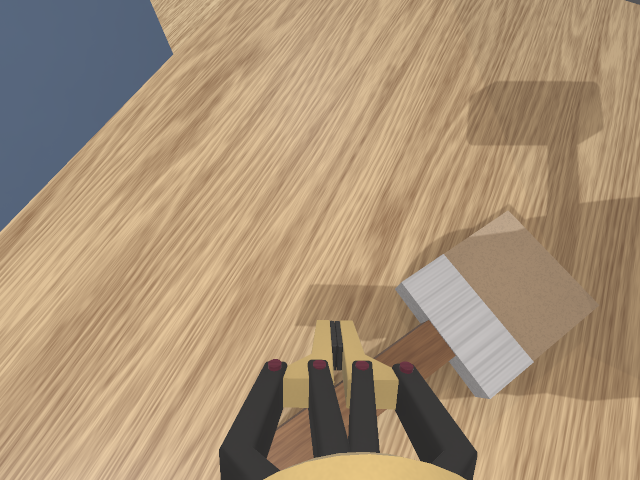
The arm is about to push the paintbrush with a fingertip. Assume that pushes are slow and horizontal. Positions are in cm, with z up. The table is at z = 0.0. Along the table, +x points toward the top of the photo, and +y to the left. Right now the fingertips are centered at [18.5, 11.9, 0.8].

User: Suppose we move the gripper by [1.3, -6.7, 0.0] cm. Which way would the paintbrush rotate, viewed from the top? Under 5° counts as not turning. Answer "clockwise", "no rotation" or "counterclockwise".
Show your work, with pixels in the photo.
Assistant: The push goes from [334, 331] to [475, 302].
In the photo, it goes mostly right.
The center of mass is at [452, 327].
The push's line passes above the center of mass.
Pushing right, above the center of mass, turns it clockwise.
Answer: clockwise

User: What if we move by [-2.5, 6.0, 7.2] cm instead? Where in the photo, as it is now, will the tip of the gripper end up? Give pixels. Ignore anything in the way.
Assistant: [74, 414]

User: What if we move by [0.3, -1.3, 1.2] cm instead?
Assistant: [367, 320]

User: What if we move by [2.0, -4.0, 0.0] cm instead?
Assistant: [417, 288]
